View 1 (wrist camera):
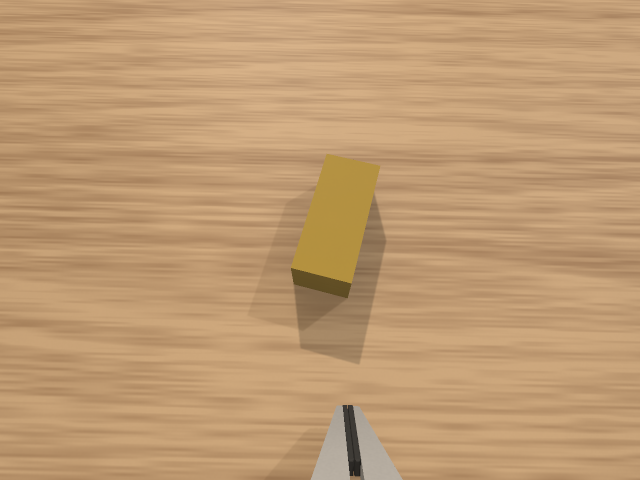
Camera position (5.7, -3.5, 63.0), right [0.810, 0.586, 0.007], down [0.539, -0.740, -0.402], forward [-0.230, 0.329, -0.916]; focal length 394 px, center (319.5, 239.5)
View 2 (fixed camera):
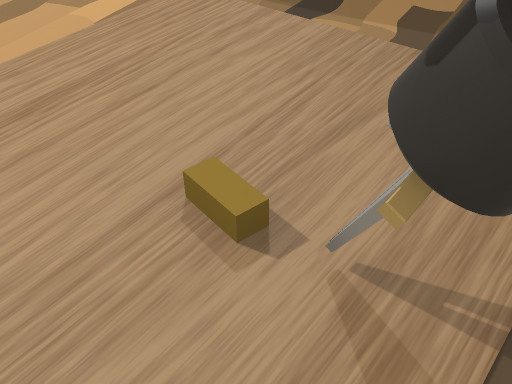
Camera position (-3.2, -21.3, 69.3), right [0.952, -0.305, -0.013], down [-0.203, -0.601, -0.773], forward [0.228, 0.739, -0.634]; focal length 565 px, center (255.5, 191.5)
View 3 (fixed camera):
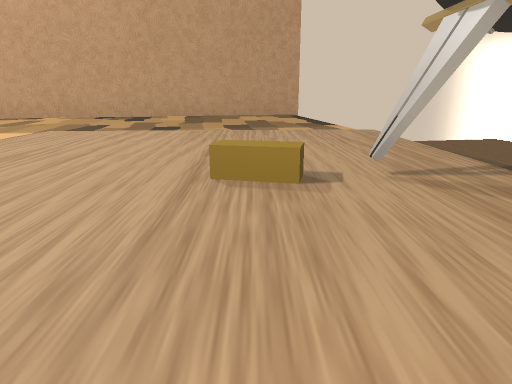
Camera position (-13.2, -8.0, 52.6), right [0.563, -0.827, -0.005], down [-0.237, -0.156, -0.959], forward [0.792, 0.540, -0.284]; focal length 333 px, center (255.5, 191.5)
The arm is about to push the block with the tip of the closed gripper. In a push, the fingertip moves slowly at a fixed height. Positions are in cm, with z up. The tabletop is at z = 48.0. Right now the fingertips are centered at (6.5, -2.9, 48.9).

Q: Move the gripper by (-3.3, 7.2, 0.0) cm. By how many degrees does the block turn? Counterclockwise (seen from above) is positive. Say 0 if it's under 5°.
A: 0

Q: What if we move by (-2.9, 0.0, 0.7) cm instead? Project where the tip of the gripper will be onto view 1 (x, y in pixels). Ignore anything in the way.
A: (275, 354)

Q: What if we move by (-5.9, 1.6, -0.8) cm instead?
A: (246, 280)

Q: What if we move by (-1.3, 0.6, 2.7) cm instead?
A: (328, 363)

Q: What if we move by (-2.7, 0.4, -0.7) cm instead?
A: (290, 355)
